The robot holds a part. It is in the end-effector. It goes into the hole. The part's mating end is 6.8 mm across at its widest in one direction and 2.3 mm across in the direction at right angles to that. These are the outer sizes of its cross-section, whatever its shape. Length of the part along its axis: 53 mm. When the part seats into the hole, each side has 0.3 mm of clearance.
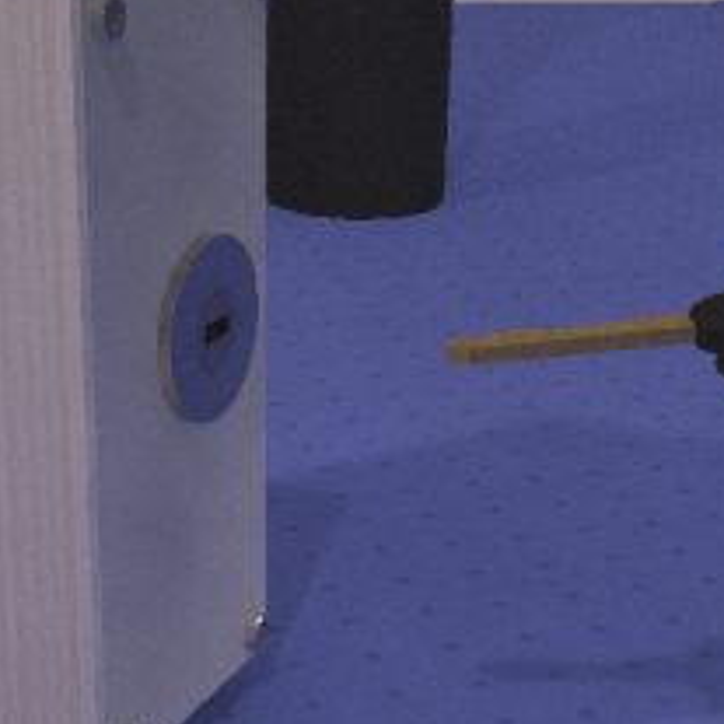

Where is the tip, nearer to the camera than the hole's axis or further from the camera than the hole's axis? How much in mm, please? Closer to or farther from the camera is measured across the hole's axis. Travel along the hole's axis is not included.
4 mm nearer
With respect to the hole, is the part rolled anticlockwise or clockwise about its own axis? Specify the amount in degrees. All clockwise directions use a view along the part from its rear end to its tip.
Can't tell exactly from this view: probably between 8° clockwise and 24° anticlockwise. A closer look or another angle would help.
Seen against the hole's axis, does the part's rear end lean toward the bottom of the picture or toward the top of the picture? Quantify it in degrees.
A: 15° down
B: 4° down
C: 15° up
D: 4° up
C
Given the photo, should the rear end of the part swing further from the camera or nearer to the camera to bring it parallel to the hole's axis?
Nearer
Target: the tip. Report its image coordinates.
[446, 351]
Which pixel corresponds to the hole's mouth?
[216, 329]
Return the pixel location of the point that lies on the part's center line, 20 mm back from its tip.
[598, 336]
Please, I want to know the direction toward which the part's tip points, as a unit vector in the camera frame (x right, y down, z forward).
[-0.99, 0.10, 0.05]
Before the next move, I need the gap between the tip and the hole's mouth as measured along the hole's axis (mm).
35
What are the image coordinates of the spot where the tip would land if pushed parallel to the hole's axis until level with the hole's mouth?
[205, 314]
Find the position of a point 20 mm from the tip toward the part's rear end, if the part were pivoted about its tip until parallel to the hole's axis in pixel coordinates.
[591, 374]
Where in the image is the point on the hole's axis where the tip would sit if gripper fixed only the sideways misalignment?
[454, 367]
